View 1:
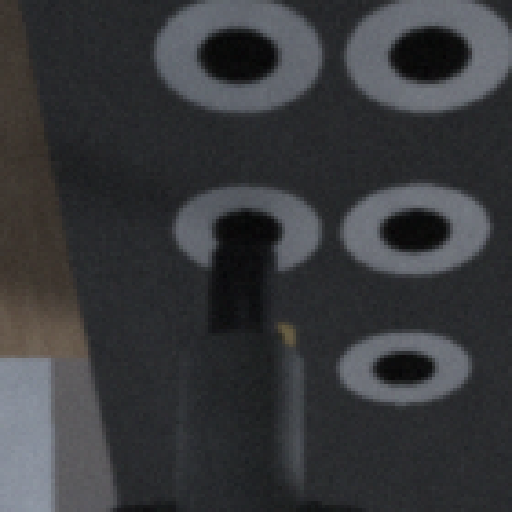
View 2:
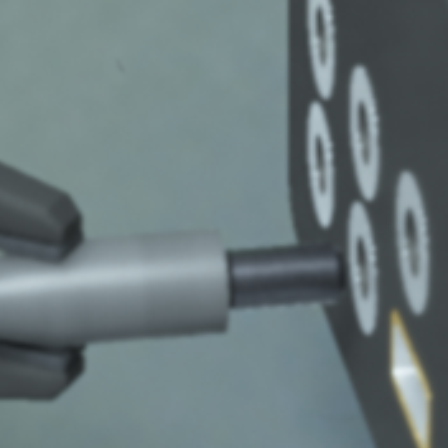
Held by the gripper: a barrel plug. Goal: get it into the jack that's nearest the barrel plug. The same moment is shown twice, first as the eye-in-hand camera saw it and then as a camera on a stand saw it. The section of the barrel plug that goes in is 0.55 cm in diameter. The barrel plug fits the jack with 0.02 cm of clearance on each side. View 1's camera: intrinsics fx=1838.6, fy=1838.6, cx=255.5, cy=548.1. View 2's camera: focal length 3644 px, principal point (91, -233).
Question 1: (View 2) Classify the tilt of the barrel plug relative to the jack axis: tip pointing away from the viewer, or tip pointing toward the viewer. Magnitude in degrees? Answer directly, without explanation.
0.3° toward
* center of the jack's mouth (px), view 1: (247, 231)
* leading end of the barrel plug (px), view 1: (244, 250)
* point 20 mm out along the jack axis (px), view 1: (242, 444)
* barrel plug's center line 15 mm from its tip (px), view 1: (240, 409)
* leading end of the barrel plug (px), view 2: (342, 271)
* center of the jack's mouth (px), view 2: (362, 267)
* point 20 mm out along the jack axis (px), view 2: (141, 285)
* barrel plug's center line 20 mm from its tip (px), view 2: (120, 288)
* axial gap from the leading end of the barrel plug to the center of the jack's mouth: 2 mm
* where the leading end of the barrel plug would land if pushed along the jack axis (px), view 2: (362, 269)
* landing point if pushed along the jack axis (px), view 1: (245, 231)
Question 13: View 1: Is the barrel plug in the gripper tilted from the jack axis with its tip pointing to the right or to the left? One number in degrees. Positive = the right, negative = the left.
0.0
